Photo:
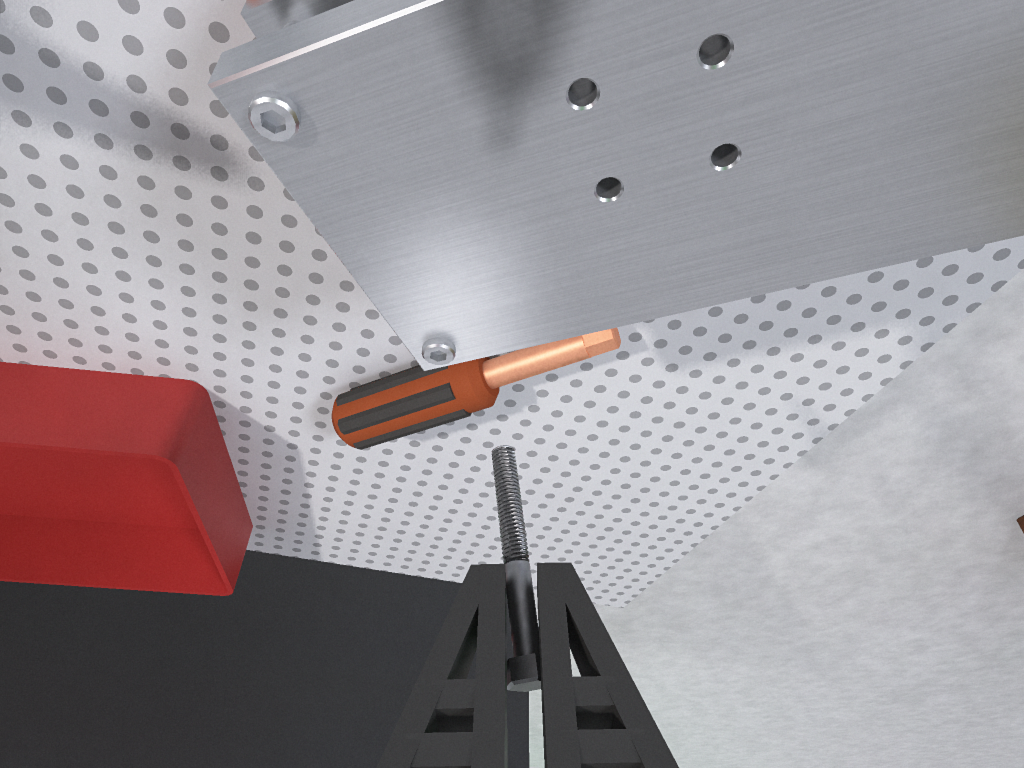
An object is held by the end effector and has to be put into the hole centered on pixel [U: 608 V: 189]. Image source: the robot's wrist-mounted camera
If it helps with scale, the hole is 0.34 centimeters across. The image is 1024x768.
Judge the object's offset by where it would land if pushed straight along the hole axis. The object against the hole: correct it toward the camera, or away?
toward the camera
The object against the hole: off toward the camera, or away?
away
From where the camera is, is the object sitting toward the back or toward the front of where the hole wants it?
back
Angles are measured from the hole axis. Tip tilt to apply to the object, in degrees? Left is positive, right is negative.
-6°
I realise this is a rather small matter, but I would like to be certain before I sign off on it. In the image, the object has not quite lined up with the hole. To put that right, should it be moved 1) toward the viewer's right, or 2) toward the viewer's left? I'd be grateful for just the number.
1
